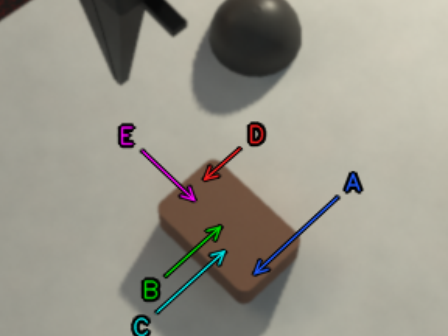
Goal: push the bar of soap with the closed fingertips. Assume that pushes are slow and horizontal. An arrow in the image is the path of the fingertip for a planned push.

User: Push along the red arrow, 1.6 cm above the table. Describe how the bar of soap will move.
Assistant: It slides, and turns counterclockwise by about 15° (seen from above).
